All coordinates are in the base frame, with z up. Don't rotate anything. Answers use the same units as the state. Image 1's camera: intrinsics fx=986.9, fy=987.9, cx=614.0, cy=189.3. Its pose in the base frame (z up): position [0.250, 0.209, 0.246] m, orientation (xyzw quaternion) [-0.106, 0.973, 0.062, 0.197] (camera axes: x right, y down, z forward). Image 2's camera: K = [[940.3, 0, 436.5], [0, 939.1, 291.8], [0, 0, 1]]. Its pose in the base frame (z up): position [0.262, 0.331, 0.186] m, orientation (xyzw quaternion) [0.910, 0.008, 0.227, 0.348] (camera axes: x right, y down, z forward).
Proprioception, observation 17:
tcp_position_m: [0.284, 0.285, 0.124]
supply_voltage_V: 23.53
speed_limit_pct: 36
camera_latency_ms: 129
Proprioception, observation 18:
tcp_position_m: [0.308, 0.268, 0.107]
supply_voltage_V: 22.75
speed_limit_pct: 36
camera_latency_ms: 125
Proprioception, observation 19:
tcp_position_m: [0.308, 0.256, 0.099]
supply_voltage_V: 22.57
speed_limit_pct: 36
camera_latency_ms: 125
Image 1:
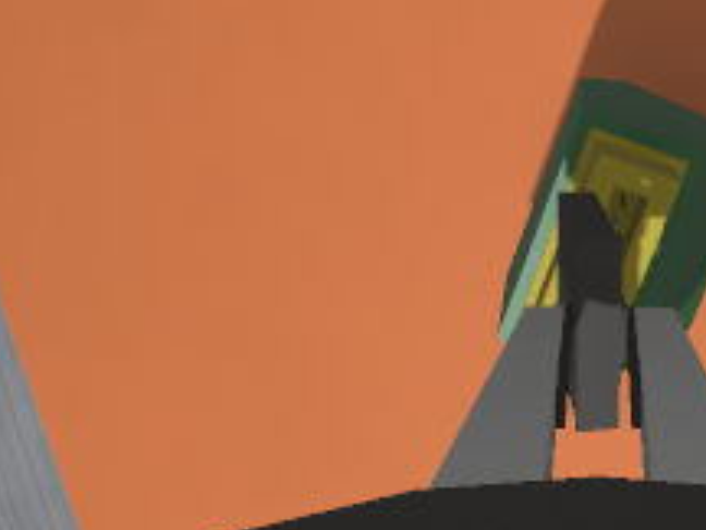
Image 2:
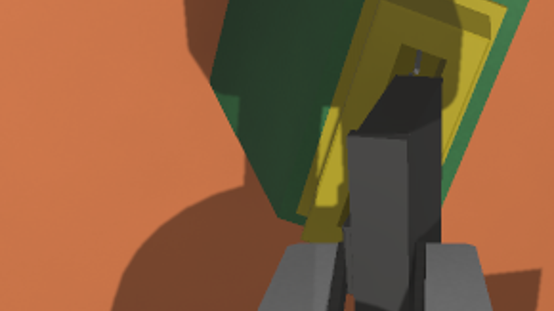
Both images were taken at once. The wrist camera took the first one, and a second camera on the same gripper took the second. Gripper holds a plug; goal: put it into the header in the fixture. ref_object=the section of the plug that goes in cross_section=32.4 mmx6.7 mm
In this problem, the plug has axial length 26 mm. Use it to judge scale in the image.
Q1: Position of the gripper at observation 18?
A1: [0.308, 0.268, 0.107]

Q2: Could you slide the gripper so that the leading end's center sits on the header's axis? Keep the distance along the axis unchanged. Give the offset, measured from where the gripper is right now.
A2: [-0.005, 0.001, -0.003]
